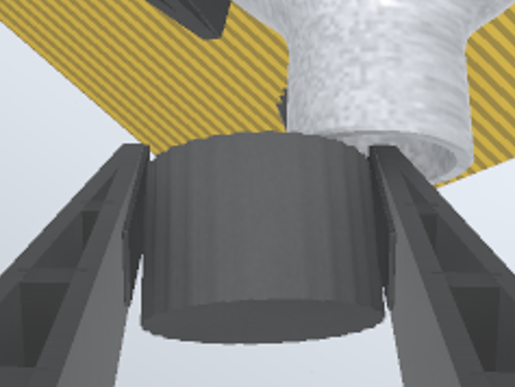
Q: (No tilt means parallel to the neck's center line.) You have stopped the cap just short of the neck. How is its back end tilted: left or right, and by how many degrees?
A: Right, 5°

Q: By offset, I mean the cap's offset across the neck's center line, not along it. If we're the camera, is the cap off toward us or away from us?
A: toward us

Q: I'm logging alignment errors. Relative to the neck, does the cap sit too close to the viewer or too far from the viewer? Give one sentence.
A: It sits too close to the viewer.

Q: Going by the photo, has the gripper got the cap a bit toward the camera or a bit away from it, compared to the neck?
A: A bit toward the camera, 3 mm.

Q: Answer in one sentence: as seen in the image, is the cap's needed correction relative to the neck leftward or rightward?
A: Its needed correction is rightward.

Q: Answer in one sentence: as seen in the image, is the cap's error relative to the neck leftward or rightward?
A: Its error is leftward.

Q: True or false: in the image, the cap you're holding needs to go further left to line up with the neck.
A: False
